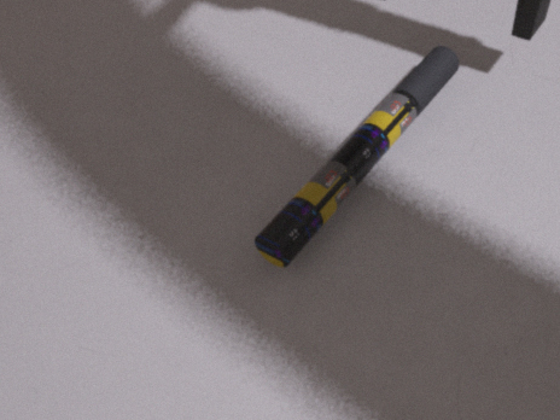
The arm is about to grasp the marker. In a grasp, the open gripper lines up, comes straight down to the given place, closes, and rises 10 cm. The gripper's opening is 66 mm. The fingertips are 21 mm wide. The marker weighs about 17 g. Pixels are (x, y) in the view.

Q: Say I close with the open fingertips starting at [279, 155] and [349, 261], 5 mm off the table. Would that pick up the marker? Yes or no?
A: Yes
